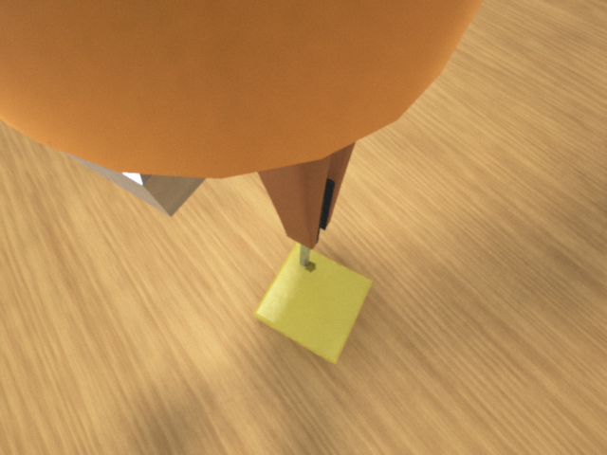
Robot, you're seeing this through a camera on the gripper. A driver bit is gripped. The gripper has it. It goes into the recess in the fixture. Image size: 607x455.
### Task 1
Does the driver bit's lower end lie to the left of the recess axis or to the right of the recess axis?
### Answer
Left

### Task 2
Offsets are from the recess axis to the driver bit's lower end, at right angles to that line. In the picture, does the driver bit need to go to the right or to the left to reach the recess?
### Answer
It needs to go to the right.

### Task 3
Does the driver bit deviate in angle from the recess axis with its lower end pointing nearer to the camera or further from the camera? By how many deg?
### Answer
Nearer, 2°
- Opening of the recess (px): [310, 266]
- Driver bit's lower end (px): [303, 262]
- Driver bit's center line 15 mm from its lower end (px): [304, 252]
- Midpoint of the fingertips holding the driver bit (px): [308, 229]
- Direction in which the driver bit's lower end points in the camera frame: [-0.03, 0.46, 0.89]
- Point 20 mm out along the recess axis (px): [311, 254]
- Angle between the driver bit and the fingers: 2°
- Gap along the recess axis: 1.8 mm
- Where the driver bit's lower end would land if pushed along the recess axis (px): [303, 263]
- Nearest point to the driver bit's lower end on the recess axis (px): [310, 265]
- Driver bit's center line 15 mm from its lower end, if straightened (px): [304, 253]
